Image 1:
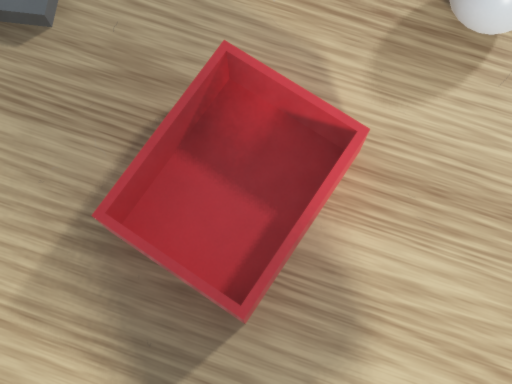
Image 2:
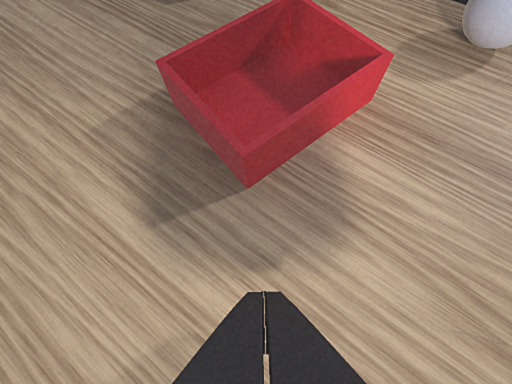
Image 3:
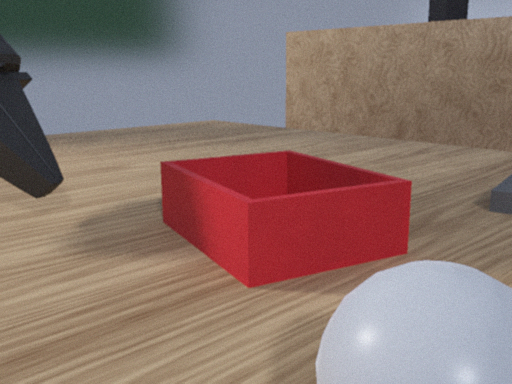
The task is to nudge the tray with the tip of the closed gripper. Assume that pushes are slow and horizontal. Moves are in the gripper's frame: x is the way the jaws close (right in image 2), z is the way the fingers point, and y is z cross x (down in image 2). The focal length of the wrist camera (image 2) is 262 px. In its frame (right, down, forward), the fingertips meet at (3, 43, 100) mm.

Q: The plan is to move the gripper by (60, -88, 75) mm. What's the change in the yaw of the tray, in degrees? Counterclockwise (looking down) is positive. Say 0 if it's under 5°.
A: 12

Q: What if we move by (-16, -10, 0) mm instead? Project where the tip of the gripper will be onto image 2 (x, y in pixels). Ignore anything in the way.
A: (219, 281)
